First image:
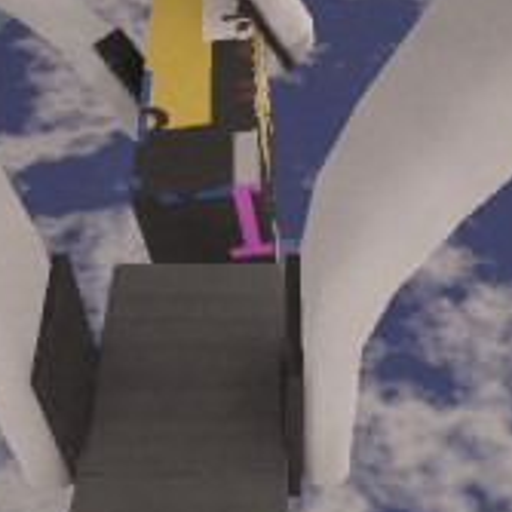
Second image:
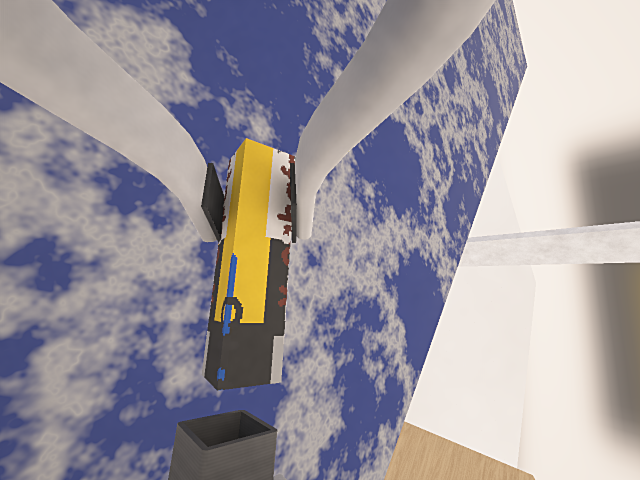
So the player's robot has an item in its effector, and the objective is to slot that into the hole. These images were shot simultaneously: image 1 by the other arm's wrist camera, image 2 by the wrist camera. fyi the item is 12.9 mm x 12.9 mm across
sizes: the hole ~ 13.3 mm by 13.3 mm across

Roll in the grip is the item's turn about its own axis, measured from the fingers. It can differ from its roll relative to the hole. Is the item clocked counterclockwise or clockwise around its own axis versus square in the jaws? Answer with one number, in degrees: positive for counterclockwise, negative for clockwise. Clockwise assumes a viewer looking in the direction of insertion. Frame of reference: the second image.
+28
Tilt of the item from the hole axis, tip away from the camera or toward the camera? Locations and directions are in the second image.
Away
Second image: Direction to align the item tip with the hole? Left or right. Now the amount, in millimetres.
Left, 1.5 mm
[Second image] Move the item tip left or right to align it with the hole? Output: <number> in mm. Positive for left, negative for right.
+1.5
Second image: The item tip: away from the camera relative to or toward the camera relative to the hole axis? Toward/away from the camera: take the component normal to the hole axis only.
Toward
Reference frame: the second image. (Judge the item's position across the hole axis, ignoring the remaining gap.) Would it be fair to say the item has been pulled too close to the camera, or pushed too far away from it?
pulled
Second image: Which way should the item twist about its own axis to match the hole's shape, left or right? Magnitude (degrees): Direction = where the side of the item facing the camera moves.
Right, 8°
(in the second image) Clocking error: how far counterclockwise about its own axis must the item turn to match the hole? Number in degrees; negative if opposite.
+8
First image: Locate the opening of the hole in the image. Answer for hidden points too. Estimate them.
(205, 327)
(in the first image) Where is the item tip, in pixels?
(209, 243)
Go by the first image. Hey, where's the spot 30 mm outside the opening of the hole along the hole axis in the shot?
(216, 159)
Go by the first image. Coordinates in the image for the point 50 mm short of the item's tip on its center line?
(213, 18)
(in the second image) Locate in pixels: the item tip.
(240, 378)
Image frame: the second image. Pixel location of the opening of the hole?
(227, 426)
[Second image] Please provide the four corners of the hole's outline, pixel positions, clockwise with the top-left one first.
(183, 423), (241, 411), (271, 429), (207, 447)
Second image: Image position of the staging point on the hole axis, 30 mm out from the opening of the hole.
(245, 283)
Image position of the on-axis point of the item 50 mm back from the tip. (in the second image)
(261, 164)
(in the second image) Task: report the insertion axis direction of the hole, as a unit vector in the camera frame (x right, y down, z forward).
[-0.05, 0.96, -0.26]
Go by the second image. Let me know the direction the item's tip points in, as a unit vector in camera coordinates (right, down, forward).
[-0.04, 0.97, -0.23]
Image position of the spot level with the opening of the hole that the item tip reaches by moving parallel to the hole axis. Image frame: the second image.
(234, 430)
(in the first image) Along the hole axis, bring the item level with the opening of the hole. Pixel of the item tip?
(204, 306)
